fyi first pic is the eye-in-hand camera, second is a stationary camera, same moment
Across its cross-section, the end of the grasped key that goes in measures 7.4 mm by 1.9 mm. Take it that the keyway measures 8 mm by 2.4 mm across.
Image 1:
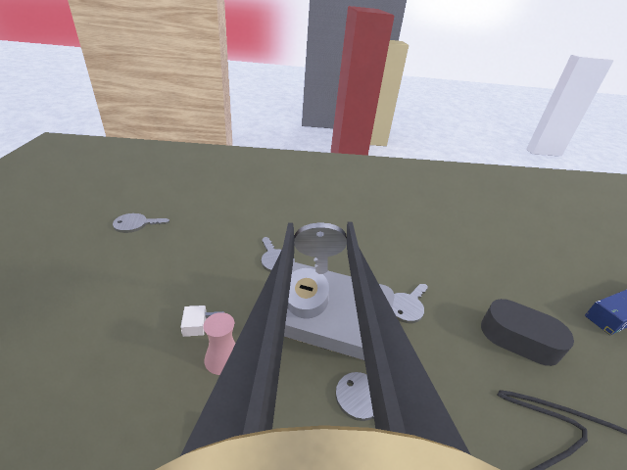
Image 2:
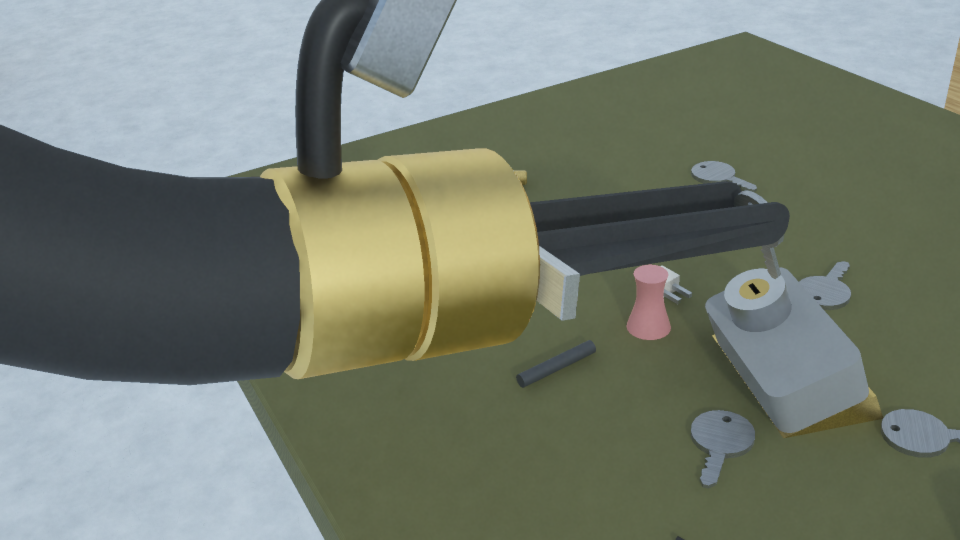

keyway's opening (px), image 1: x=306, y=288
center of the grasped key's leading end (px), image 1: x=321, y=272
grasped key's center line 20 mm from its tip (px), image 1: x=320, y=254
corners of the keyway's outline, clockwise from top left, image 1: x=300, y=284, x=313, y=287, x=312, y=291, x=299, y=288
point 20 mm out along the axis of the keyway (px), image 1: x=305, y=271
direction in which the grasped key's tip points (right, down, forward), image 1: [0.03, 0.58, 0.81]
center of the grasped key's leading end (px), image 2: x=775, y=277
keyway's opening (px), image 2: x=754, y=288
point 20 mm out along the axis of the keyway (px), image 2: x=744, y=255
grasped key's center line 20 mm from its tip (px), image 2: x=765, y=242
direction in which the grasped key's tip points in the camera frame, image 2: [0.38, 0.75, 0.55]
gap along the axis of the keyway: 6.9 mm
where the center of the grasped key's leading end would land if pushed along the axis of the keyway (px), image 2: x=778, y=288
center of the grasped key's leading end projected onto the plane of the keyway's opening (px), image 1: x=320, y=278
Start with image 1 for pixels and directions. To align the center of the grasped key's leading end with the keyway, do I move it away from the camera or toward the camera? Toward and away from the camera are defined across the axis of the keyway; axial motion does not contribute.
toward
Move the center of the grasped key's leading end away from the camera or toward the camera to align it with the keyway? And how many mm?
6.0 mm toward
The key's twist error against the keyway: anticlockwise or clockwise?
The twist error is anticlockwise.
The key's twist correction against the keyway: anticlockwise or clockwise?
The twist correction is clockwise.
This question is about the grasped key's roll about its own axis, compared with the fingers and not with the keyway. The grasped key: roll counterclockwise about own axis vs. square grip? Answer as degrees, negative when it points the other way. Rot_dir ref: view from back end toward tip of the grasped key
-1
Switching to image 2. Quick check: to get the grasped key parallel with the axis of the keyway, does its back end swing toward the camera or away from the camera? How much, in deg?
1° toward
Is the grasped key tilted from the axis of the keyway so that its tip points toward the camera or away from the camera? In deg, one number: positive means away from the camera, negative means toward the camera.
-1
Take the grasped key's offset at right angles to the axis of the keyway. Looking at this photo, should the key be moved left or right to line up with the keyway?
It should be moved left.
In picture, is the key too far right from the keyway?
Yes
